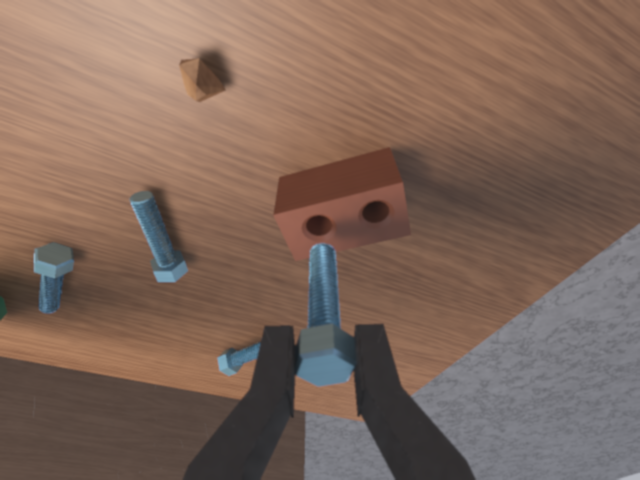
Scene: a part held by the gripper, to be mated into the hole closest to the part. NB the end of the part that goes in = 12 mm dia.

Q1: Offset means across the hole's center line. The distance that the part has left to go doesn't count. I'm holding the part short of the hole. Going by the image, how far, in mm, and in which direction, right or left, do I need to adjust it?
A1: 1 mm, left

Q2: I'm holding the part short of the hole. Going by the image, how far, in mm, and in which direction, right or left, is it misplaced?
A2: 1 mm, right

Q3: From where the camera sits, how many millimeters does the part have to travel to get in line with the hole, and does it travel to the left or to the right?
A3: 1 mm, to the left

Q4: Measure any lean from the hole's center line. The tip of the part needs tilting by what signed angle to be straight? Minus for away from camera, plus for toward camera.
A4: +3°

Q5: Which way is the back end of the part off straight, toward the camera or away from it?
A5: Toward the camera, by 3°.
